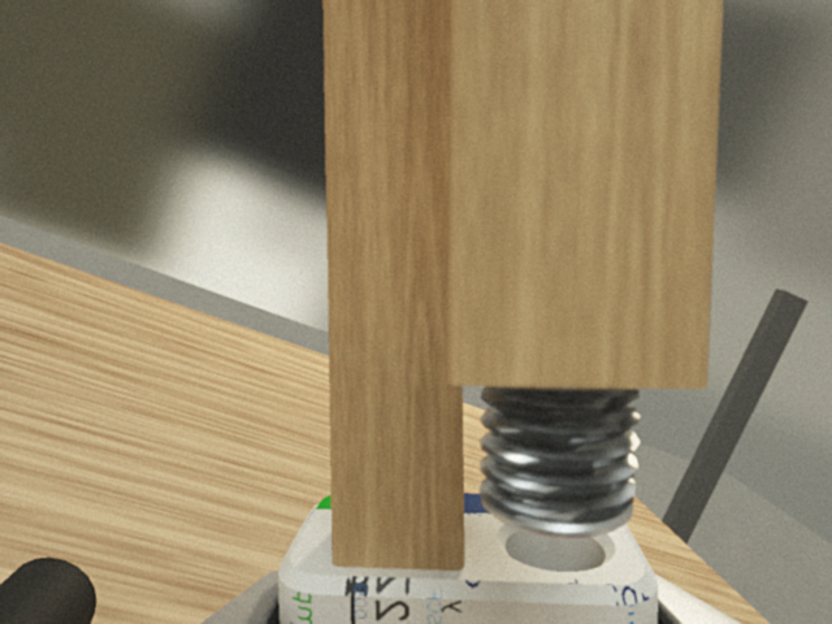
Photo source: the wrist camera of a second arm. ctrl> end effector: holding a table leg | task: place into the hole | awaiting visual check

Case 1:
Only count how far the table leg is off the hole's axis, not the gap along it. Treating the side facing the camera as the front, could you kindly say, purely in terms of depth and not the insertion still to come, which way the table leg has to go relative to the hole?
Toward the back
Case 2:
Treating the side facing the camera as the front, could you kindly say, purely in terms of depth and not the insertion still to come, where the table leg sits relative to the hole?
In front of it
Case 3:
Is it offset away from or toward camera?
Toward
